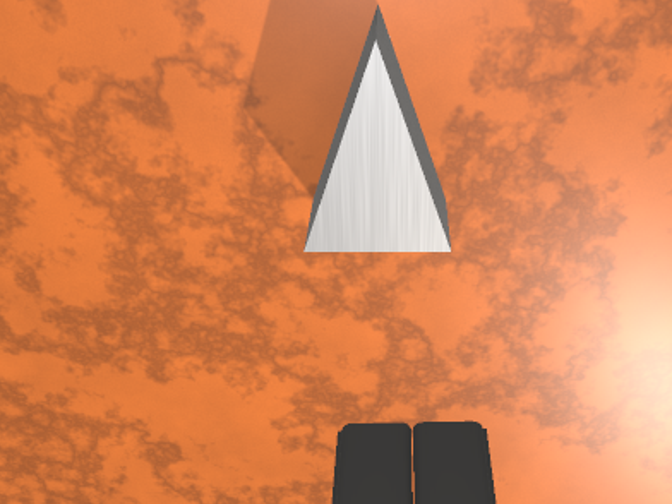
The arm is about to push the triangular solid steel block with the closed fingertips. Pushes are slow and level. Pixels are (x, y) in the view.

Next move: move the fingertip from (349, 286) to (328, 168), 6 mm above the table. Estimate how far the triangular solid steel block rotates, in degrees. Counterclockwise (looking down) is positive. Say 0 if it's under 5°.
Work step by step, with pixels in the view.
In the view, it goes mostly up.
The center of mass is at (378, 163). Projected to the push's height, it's at (378, 146).
The push's line passes left of the center of mass.
Pushing up, left of the center of mass, turns it clockwise.
Answer: -20
